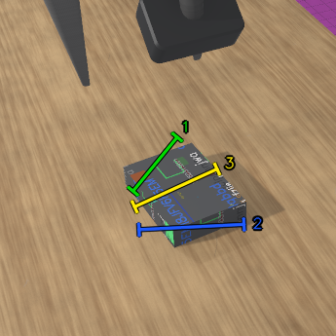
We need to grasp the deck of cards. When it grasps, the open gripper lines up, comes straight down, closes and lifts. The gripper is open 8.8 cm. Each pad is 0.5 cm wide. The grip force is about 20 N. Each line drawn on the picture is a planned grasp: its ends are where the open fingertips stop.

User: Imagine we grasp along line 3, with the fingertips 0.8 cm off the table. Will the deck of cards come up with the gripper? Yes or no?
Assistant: Yes
